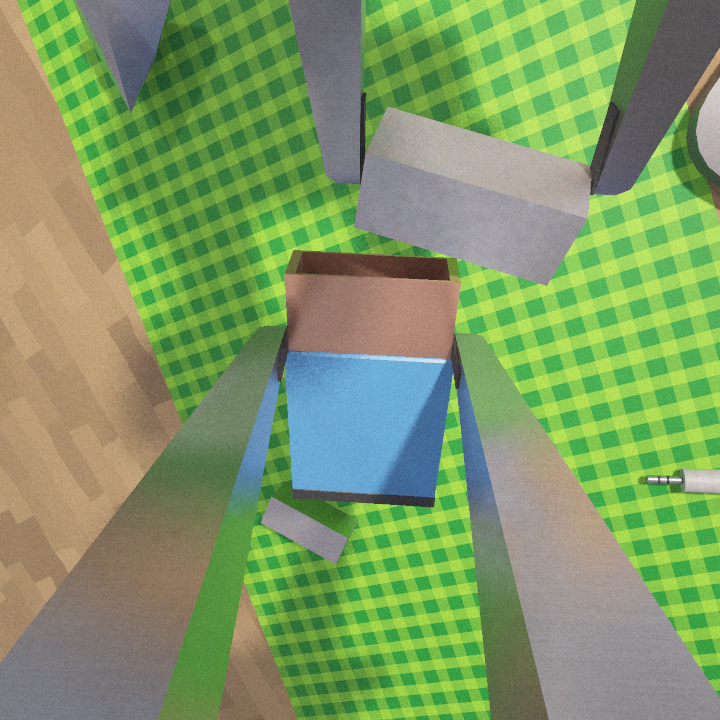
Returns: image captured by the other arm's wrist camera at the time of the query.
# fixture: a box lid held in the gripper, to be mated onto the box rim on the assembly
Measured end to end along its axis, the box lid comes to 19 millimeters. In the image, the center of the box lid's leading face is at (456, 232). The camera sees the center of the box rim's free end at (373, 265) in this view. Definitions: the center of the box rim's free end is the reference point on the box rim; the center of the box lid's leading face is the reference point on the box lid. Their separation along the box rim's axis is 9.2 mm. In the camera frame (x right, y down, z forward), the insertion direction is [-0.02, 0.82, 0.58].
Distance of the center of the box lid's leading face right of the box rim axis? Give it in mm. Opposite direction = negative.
+18.1
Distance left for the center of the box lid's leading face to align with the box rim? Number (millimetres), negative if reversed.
+18.1
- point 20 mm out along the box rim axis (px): (376, 180)
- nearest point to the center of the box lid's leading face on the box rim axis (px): (374, 228)
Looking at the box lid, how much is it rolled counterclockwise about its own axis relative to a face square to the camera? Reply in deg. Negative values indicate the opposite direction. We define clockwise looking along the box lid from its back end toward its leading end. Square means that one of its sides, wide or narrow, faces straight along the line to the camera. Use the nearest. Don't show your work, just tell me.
+3
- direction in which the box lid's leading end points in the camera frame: [-0.13, 0.55, 0.83]
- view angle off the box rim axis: 64°
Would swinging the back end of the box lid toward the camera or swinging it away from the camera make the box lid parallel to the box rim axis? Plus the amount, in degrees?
20° away
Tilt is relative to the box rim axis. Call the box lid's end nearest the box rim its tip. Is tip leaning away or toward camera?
away
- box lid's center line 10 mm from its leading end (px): (469, 197)
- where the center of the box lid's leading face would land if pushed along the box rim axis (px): (451, 269)
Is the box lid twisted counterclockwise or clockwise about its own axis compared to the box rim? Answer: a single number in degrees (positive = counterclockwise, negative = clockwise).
-11
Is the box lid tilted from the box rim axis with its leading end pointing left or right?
left
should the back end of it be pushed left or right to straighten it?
left
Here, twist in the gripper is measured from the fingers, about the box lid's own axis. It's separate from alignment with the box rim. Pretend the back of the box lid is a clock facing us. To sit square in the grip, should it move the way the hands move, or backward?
It should move backward, 13°.
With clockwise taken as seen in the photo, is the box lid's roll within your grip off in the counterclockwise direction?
No
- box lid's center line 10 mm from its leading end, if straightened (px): (462, 187)
